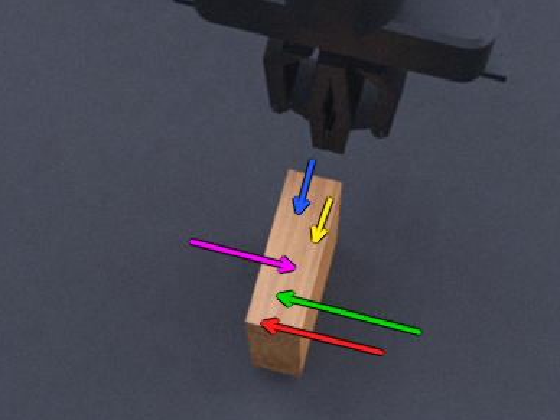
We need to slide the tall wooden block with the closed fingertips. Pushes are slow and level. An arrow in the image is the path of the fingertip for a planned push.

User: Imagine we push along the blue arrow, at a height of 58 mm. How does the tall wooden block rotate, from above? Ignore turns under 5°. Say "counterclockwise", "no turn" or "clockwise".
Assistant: no turn
